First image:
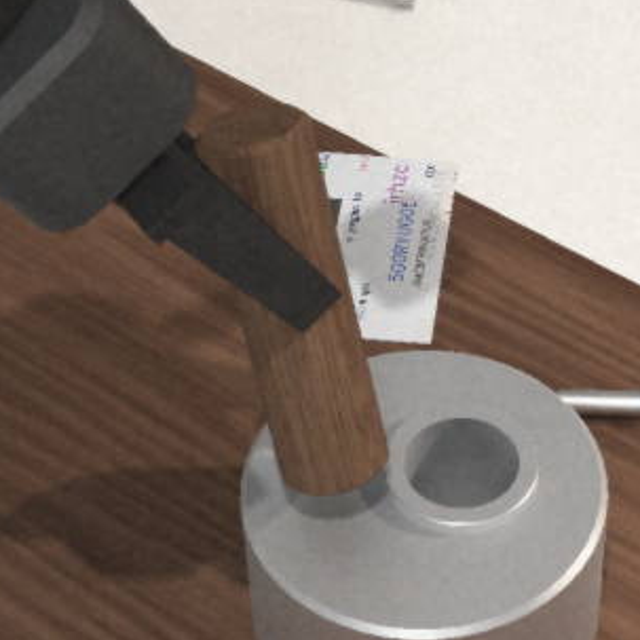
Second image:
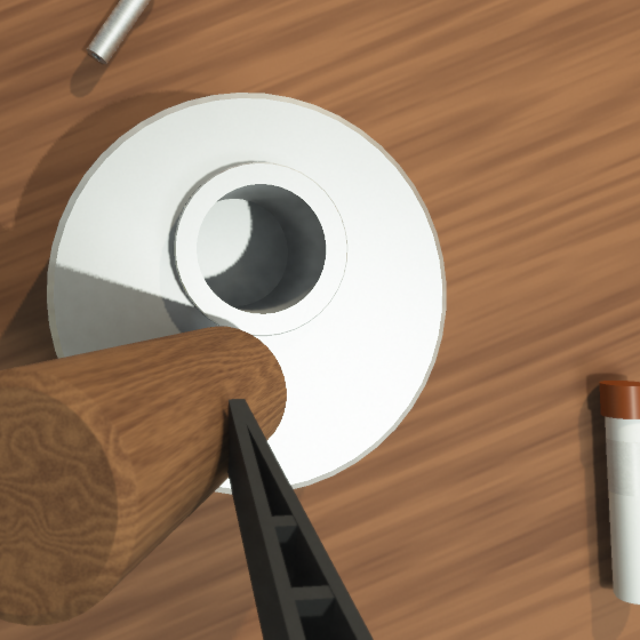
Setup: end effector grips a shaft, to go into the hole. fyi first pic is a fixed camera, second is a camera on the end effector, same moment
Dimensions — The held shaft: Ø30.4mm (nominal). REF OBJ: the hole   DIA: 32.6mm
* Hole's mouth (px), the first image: (461, 462)
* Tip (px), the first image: (336, 468)
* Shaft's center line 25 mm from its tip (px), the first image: (317, 391)
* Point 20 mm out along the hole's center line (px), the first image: (461, 416)
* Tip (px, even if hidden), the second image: (224, 389)
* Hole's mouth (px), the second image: (261, 248)
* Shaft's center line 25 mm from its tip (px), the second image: (195, 404)
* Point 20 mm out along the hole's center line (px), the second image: (277, 246)
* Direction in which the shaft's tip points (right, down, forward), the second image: [0.35, 0.06, 0.93]
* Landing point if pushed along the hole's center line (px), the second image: (219, 385)
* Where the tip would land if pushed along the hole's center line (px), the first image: (337, 487)
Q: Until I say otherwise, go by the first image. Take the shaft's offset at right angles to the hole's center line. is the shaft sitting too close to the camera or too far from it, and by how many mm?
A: too close to the camera, 7.5 mm
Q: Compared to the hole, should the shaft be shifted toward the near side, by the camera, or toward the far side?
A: Toward the far side, 7.5 mm.
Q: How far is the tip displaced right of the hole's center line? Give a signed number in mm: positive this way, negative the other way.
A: -34.6
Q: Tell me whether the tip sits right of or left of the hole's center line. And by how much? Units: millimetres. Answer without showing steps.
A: 34.6 mm left
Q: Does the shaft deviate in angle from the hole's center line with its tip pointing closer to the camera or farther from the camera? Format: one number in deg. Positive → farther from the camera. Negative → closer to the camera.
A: -19
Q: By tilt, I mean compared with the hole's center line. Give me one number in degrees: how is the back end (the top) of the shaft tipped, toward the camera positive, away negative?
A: -19°
